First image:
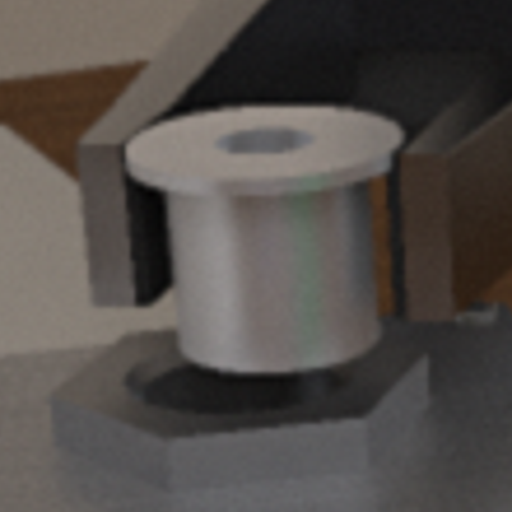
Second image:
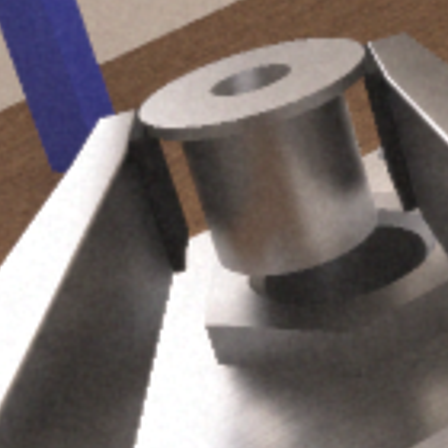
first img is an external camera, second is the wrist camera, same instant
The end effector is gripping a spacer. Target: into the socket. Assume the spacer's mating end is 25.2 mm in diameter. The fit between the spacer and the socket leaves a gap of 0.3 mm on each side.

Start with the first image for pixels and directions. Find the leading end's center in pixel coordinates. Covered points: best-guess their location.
(279, 339)

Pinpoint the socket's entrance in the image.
(240, 373)

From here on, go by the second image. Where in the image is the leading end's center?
(296, 234)

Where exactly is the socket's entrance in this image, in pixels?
(340, 253)

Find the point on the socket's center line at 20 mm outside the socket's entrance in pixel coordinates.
(306, 134)

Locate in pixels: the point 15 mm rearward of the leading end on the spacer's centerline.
(269, 144)

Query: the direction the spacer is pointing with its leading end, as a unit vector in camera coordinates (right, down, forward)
[0.29, 0.92, 0.28]

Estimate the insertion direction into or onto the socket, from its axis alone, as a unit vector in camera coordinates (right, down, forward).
[0.29, 0.92, 0.28]

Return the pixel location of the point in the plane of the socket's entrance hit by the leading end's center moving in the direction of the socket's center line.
(305, 262)

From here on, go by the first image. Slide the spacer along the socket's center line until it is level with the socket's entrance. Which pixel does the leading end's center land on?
(282, 376)
